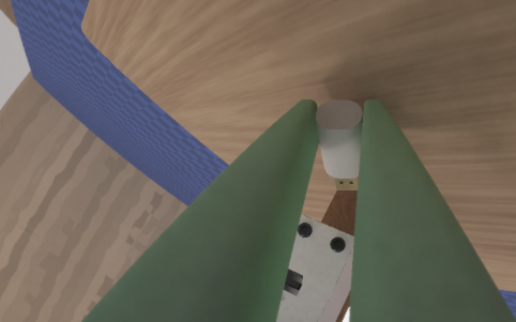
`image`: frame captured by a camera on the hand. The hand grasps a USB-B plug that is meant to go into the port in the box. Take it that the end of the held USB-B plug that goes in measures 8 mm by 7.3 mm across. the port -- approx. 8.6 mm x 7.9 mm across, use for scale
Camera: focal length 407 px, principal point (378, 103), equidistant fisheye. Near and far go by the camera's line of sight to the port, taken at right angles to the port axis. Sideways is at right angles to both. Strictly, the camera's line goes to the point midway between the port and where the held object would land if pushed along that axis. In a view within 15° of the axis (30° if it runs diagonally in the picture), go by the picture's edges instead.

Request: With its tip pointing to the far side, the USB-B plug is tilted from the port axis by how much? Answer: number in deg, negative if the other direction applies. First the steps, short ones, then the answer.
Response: If it were straight, the USB-B plug would be seen about 24° from end-on
It's seen about 32° from end-on
Its back end leans 32 - 24 = 8° to the far side, so its tip points to the near side
Answer: -8
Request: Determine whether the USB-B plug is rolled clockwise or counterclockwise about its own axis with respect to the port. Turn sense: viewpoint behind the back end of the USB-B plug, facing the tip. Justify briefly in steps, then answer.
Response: Across its tip, its midline runs from (337, 182) to (358, 182)
Matched to the port, that would run from (338, 179) to (357, 186)
So it's rolled about 23° counterclockwise
Answer: Counterclockwise
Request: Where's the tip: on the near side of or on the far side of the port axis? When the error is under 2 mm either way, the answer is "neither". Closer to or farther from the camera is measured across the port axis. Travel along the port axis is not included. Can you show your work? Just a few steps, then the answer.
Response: Tip at (347, 182), port at (290, 281)
Gap along the axis ≈ 3.4 mm
Pushed straight in, it lands at (348, 186)
Its miss has a component of 61.4 px to the far side
Scale that way ≈ 2.58 px/mm
Offset = 61.4 / 2.58 = 23.8 mm
Answer: Far side
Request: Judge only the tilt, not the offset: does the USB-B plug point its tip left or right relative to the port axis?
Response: Left
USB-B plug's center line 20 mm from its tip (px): (343, 150)
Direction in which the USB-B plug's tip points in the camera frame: [0.01, 0.68, 0.73]
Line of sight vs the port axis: 16°
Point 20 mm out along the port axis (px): (277, 270)
